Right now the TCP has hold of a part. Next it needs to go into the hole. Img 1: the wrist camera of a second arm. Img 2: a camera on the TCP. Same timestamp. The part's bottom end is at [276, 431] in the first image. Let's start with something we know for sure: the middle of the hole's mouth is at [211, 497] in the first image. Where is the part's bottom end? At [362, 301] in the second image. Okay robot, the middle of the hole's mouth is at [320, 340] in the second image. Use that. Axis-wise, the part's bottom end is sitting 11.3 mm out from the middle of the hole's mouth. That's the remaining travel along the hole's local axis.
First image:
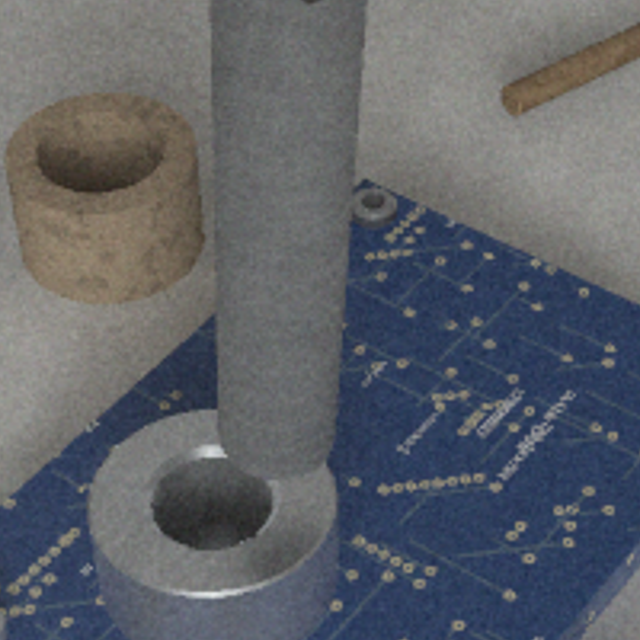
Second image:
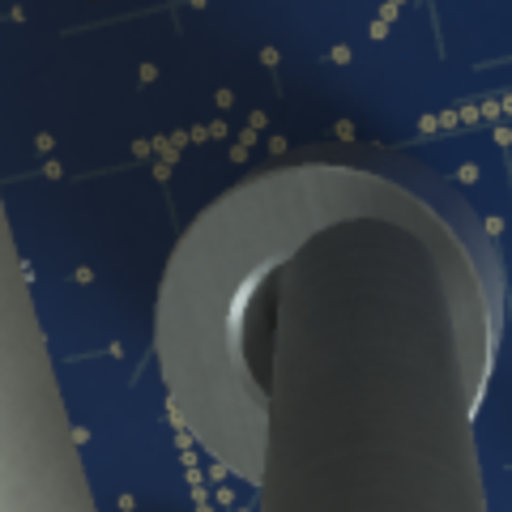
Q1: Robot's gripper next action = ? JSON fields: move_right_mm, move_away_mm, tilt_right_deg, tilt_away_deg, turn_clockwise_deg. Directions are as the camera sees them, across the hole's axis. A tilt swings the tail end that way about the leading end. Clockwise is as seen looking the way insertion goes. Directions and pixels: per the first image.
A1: {"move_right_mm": -8.0, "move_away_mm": 0.9, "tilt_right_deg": -2, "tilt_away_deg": 9, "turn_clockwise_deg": 0}
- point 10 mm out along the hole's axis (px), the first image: [206, 438]
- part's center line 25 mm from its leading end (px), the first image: [280, 292]
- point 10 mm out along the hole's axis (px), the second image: [300, 370]
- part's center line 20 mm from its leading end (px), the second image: [366, 384]
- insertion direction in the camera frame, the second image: [0.15, -0.40, 0.90]
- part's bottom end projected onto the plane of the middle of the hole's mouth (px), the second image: [382, 271]
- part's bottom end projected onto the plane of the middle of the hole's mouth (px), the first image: [280, 497]
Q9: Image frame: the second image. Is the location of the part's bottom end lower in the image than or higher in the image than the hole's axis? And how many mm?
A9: higher, 6.1 mm
